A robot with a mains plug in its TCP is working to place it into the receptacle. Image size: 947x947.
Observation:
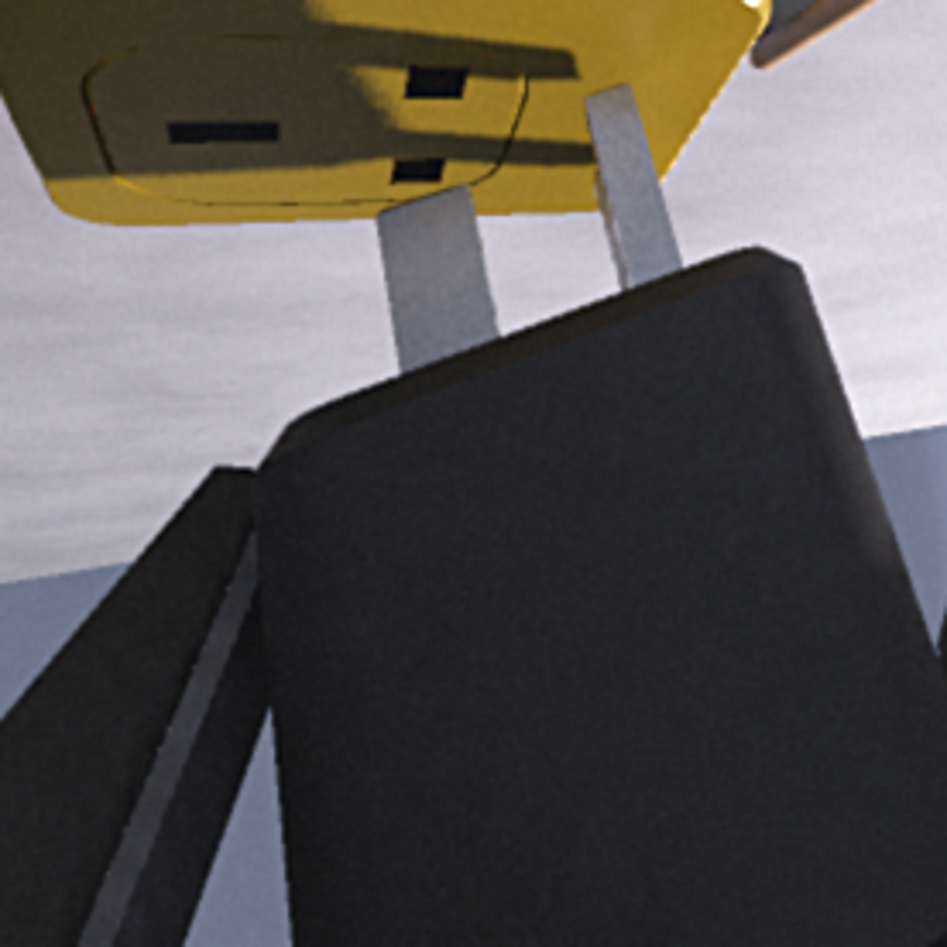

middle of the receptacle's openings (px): (316, 131)
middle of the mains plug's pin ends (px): (508, 172)
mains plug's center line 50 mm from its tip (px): (668, 890)
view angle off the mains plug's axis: 73.1°
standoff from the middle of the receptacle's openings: 4 mm
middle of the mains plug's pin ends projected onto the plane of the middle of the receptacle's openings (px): (509, 126)

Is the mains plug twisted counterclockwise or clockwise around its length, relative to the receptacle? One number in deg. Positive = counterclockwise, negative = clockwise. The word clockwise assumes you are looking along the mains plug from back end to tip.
+12.4

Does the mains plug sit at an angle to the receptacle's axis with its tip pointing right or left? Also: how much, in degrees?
left, 14.0°

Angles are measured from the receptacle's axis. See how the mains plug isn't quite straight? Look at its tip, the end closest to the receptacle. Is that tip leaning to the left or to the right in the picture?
Left

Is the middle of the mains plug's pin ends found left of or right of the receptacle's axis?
right

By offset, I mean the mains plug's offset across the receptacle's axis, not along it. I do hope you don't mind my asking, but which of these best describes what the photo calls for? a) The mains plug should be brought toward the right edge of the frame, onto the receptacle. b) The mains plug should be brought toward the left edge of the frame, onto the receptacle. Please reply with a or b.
b
